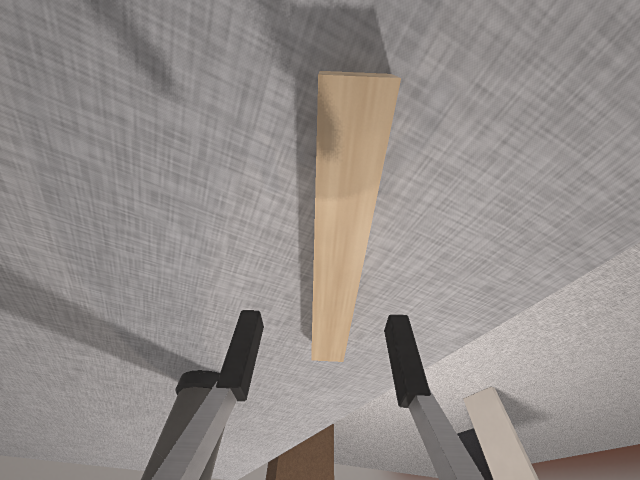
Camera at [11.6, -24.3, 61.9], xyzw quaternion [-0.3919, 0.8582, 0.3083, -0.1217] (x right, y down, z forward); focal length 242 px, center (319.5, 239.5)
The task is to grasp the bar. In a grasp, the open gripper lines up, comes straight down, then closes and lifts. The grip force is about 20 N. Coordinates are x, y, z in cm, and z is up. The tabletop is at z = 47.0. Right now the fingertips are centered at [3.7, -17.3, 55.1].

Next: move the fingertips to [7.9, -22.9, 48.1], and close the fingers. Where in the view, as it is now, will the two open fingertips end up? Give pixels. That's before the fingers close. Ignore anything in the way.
[297, 132] and [411, 133]

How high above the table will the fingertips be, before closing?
1.1 cm

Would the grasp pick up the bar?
Yes.

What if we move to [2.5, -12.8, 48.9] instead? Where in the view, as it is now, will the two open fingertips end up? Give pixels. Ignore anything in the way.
[254, 276] and [330, 278]

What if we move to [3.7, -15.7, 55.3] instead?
[242, 333] and [360, 337]
